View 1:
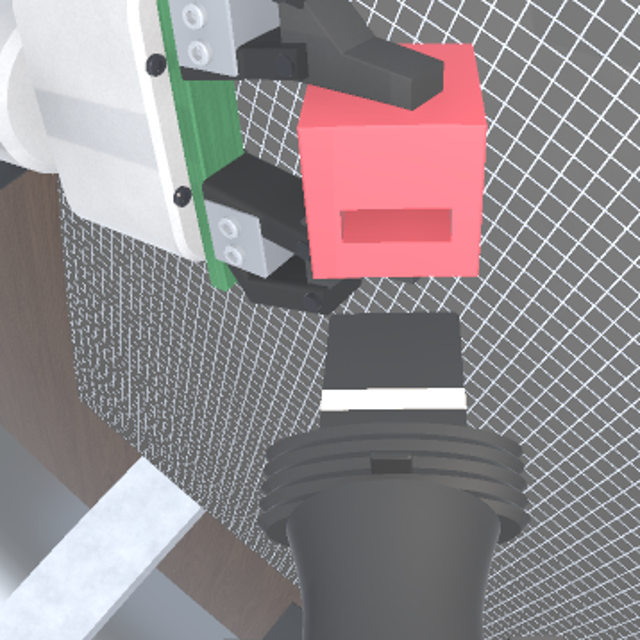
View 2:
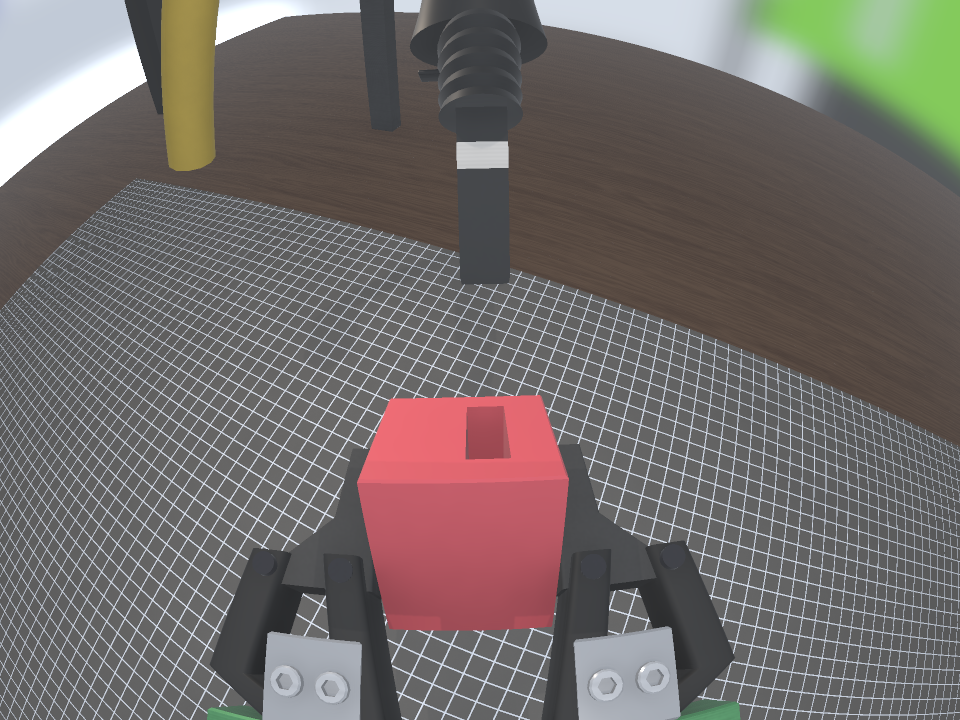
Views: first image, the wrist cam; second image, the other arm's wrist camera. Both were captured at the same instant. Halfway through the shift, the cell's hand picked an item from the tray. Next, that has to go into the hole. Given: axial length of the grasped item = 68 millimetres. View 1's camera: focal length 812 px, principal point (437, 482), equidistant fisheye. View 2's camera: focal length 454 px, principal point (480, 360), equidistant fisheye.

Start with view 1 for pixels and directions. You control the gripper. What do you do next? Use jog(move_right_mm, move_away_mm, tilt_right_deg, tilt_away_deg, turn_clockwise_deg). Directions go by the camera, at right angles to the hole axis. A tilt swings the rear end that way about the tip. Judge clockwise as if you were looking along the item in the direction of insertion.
jog(0.0, 0.0, 0, 0, 0)
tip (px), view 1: (394, 328)
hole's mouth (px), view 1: (396, 225)
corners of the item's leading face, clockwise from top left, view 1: (333, 313), (455, 312), (454, 343), (336, 345)
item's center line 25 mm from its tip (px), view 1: (393, 450)
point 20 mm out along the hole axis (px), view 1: (395, 293)
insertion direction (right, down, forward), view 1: [-0.03, -0.79, 0.61]
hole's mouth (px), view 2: (486, 429)
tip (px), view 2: (483, 274)
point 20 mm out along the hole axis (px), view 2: (484, 325)
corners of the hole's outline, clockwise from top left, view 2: (466, 407), (503, 406), (511, 458), (465, 459)
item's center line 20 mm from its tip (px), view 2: (481, 153)
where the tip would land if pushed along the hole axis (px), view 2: (486, 429)
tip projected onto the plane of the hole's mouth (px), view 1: (396, 225)
